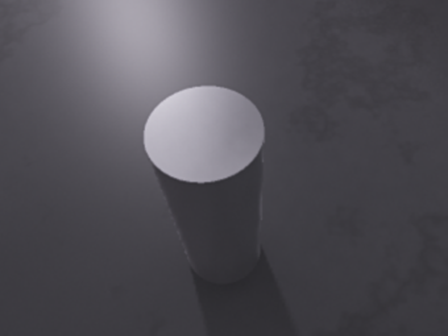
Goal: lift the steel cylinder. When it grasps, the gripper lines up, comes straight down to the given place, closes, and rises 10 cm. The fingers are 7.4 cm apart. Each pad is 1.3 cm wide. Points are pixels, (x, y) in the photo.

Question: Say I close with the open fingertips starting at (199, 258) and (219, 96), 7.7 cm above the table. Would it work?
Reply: Yes
